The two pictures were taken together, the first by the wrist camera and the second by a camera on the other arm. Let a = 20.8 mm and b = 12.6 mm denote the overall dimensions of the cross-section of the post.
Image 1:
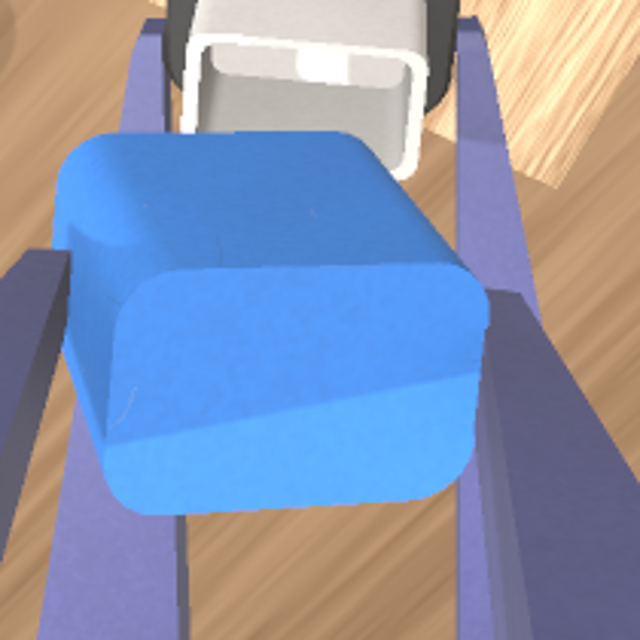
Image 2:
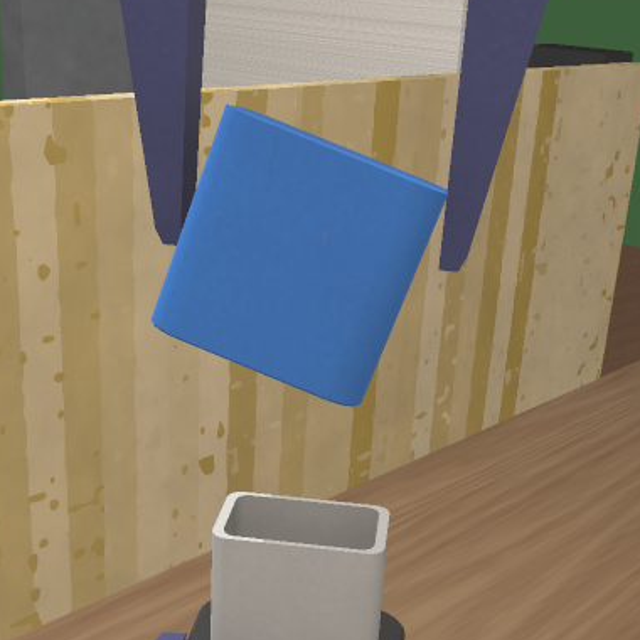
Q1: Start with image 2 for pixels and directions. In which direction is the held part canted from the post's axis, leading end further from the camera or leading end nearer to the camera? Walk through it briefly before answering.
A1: If it were straight, the held part would be seen about 71° from end-on
It's seen about 77° from end-on
Its tail end leans 77 - 71 = 6° further from the camera, so its leading end points nearer to the camera
Answer: nearer

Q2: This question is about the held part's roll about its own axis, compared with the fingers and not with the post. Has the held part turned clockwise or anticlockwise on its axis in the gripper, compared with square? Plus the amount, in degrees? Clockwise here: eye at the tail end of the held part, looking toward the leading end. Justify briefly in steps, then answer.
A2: Across its leading end, its midline runs from [161, 313] to [363, 396]
Square in the fingers, that would run from [161, 313] to [363, 396]
So it's rolled about 0°
Answer: 0 degrees

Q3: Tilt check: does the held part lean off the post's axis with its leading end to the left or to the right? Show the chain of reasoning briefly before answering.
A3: Leading end at [262, 355]
20 mm back along its center line: [325, 190]
If it were straight, that would be at [268, 180]
The difference has a component of 57.4 px to the right
At about 9.16 px/mm, that's 57.4 / 9.16 = 6.3 mm
Its tail end leans asin(6.3 / 20) = 18° that way, so its leading end points to the left
Answer: left

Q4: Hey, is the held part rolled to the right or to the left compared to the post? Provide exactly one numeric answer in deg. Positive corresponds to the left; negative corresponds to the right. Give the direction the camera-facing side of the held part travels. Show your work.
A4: Across its leading end, its midline runs from [161, 313] to [363, 396]
Matched to the post, that would run from [160, 314] to [363, 396]
So it's rolled about 2° to the left
Answer: +2
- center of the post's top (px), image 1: [303, 107]
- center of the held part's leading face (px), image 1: [215, 236]
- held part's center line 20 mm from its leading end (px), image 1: [282, 355]
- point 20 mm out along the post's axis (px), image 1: [291, 228]
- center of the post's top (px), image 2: [303, 521]
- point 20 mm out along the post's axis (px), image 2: [311, 368]
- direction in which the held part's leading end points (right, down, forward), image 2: [-0.36, 0.89, 0.28]
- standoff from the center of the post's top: 21.2 mm
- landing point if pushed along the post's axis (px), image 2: [256, 518]
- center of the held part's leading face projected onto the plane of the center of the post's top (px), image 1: [236, 107]
